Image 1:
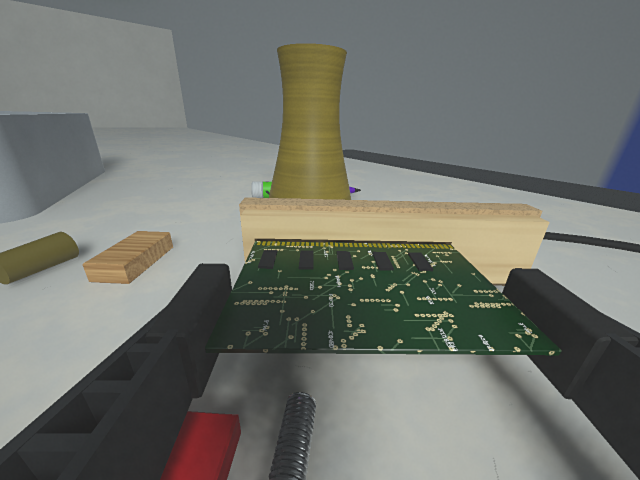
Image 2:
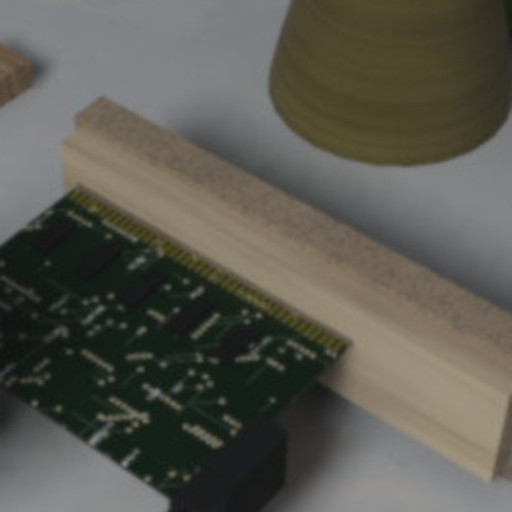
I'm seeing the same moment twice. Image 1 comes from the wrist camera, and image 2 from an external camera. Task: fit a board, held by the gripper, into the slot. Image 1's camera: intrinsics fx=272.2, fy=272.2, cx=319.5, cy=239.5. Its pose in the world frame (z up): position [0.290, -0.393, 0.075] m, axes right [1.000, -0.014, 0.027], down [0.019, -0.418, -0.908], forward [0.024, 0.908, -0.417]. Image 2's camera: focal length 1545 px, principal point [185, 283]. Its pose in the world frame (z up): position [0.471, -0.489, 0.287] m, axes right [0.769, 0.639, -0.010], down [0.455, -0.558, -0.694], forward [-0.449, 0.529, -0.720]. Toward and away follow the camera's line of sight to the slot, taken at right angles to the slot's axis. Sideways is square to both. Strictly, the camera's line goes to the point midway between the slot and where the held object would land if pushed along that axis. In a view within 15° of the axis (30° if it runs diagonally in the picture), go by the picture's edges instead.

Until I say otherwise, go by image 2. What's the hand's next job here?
It's lined up and straight, so slide it straight in.

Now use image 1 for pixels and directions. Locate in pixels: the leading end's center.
[353, 244]

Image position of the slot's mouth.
[353, 243]

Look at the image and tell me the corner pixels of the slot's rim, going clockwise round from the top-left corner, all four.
[256, 238], [450, 242], [448, 247], [256, 244]

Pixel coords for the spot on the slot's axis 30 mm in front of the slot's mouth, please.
[365, 282]

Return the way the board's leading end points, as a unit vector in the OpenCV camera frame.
[-0.02, -0.42, 0.91]

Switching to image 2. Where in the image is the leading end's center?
[204, 263]

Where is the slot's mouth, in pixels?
[208, 261]

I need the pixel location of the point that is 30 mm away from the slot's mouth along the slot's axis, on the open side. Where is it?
[125, 333]

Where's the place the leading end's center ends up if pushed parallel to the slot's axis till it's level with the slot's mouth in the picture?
[207, 261]

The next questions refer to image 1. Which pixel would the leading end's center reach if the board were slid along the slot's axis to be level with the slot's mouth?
[353, 243]
